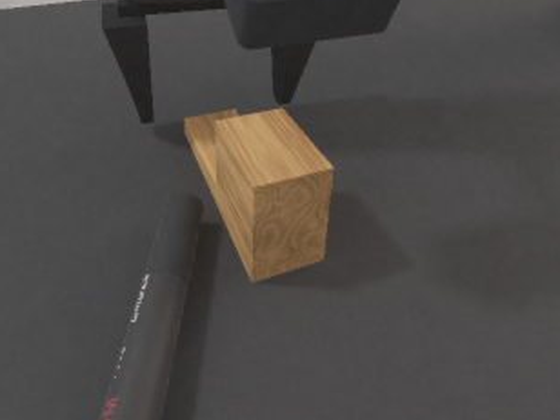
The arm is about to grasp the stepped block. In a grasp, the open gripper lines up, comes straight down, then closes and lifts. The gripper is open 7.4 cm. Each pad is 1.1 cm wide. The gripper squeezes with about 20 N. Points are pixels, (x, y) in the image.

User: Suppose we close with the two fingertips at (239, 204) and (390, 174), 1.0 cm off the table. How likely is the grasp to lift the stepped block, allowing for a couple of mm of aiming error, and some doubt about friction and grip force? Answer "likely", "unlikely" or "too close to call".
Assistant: unlikely
